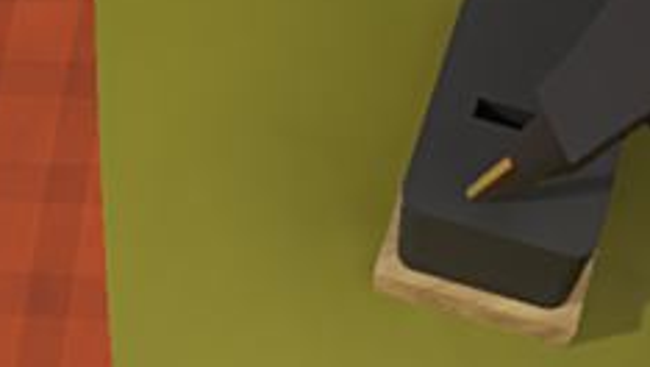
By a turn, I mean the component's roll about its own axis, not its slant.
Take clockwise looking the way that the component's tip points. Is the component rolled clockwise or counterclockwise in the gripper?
Clockwise
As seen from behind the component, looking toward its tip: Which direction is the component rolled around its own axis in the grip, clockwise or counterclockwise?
Clockwise
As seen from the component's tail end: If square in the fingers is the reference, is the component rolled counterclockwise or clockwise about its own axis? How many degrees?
Clockwise, 8.3°
